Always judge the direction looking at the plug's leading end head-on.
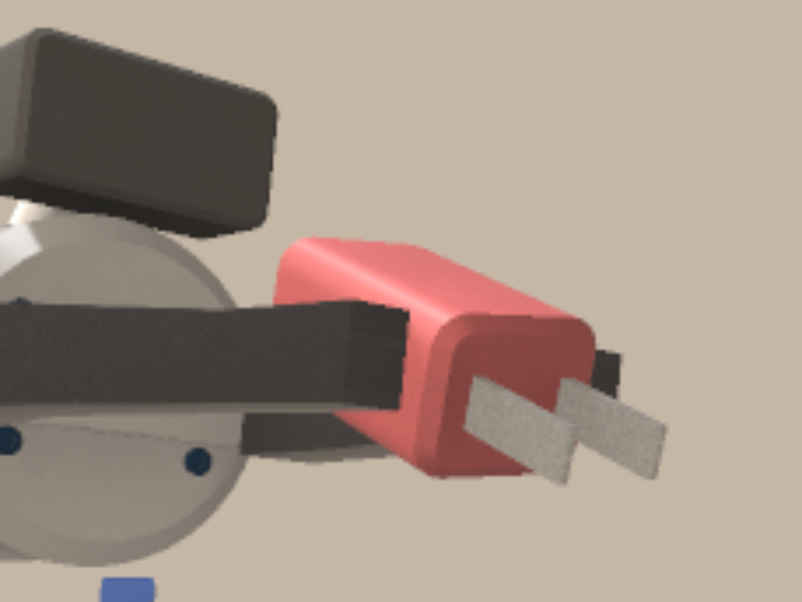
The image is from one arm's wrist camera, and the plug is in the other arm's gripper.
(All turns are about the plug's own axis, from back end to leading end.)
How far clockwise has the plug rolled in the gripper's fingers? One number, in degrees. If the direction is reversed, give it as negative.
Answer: -8
